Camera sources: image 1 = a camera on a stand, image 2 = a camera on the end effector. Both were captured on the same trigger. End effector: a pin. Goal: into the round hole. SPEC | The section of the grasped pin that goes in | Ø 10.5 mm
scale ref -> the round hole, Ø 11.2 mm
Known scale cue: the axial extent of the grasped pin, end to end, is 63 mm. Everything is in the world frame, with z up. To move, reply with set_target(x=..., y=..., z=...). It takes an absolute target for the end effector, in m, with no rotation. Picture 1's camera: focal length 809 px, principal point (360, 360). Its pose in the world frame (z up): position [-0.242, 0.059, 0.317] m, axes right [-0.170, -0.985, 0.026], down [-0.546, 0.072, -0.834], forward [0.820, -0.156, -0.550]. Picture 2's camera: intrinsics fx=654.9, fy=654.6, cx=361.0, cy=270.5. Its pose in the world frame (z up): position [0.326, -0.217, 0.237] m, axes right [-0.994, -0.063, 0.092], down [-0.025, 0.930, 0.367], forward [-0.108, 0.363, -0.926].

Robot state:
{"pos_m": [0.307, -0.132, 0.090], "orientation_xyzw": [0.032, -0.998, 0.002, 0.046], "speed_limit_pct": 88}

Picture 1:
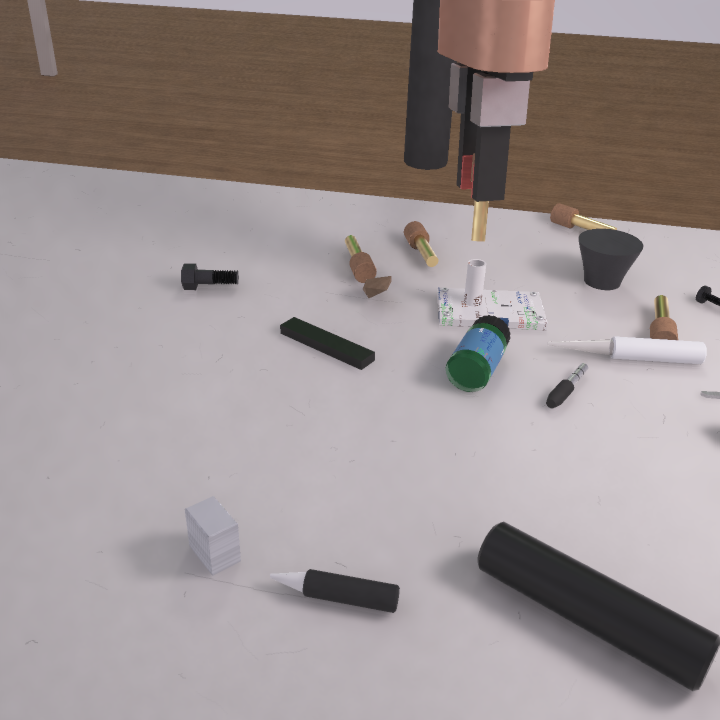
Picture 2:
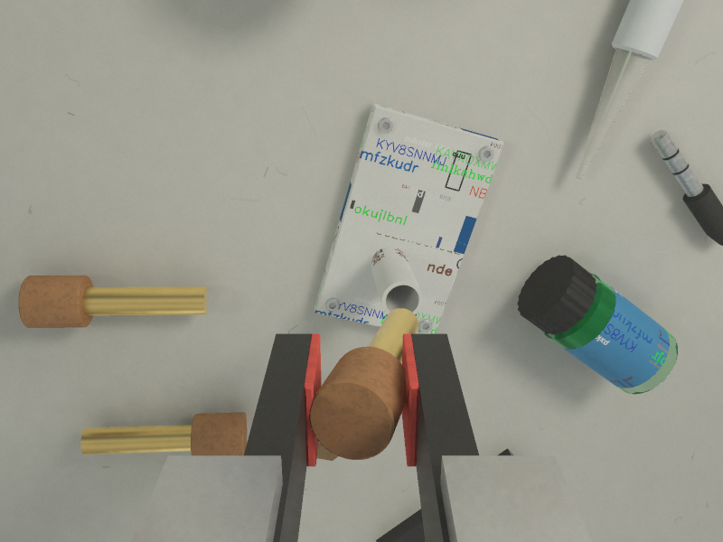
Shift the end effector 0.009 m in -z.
set_target(x=0.307, y=-0.132, z=0.081)
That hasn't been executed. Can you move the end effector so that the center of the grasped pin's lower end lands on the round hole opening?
set_target(x=0.304, y=-0.132, z=0.073)
